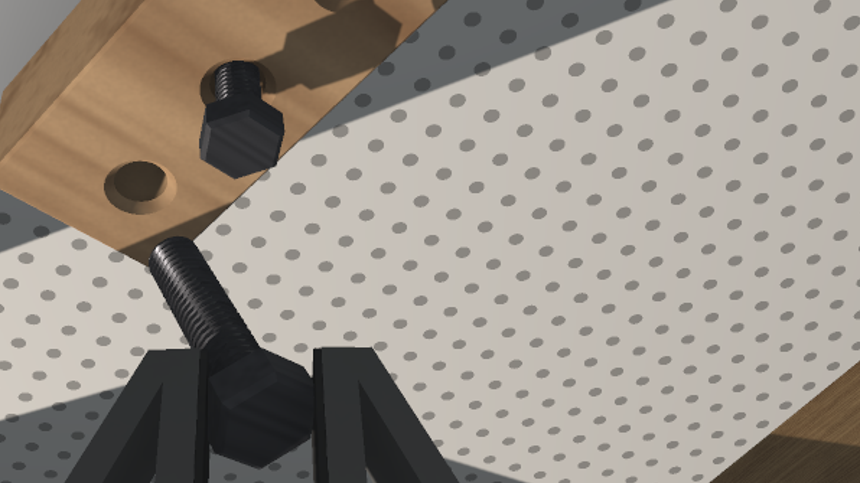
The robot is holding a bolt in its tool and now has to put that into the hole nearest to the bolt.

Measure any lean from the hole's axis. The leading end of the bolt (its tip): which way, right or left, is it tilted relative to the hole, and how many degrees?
Left, 17°
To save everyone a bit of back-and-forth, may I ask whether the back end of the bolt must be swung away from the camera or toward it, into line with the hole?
Away
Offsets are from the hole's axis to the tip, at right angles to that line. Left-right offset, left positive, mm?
-4.2 mm
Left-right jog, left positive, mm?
4.2 mm
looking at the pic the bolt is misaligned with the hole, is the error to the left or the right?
to the right
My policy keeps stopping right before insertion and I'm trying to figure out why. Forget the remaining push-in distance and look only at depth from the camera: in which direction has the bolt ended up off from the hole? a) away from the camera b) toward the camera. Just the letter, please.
b
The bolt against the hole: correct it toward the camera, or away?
away
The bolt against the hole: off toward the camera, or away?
toward the camera
